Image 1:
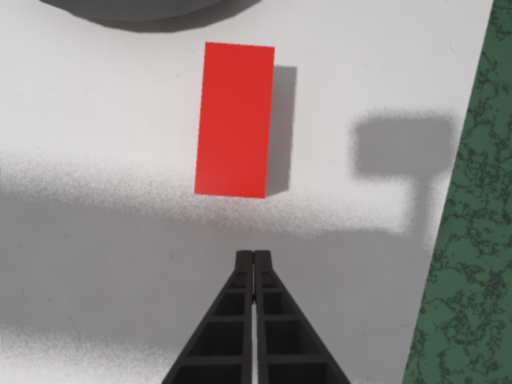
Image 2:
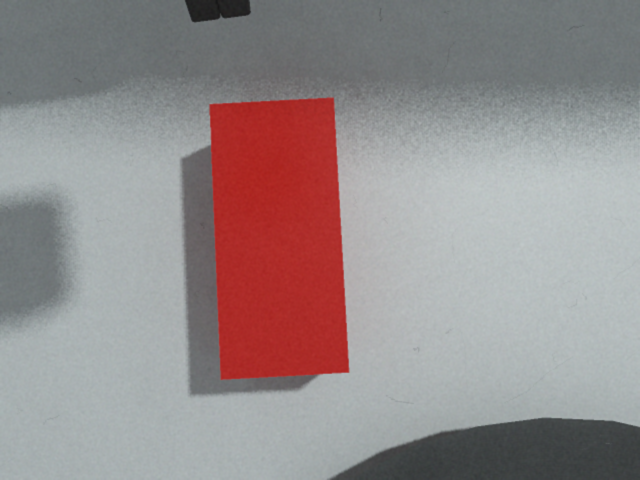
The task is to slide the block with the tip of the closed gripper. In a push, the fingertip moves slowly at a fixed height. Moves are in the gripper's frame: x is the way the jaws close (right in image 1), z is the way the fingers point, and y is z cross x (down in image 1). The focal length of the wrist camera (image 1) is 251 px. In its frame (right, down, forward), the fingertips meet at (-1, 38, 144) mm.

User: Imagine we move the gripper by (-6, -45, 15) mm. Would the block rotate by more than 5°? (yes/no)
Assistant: no

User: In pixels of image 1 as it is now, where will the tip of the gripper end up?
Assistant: (241, 176)

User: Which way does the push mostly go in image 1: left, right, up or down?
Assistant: up

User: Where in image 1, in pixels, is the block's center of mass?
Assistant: (237, 129)
